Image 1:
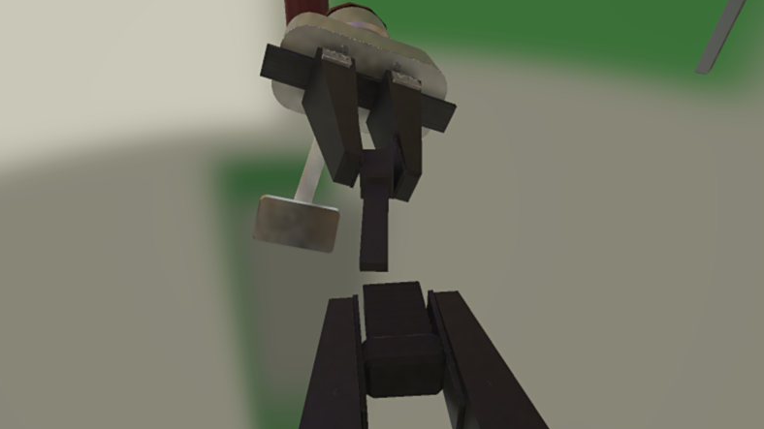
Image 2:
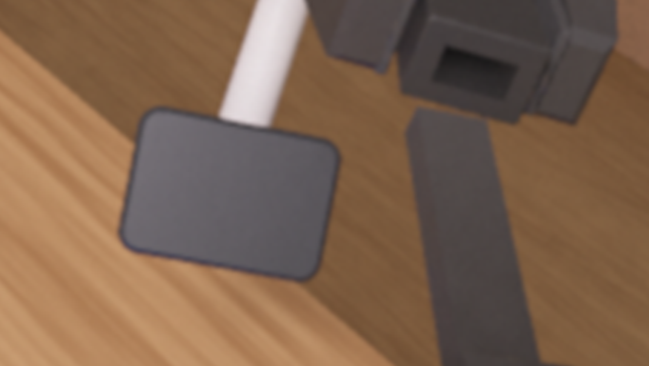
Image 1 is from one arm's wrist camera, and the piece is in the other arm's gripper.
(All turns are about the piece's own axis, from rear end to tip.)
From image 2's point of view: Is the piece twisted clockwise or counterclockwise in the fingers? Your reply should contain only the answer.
clockwise

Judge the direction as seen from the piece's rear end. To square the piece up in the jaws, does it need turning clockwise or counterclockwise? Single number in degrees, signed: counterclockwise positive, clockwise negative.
+22
